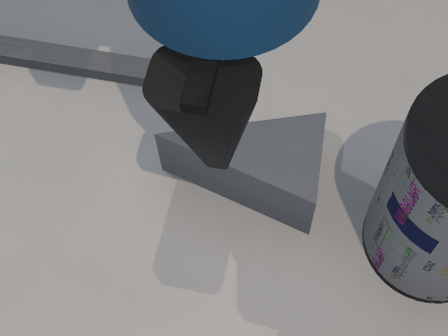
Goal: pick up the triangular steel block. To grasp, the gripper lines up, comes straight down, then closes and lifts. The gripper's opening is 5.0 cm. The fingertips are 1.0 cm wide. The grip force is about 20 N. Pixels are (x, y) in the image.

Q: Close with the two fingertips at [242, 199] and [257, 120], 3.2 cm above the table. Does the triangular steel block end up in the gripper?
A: Yes
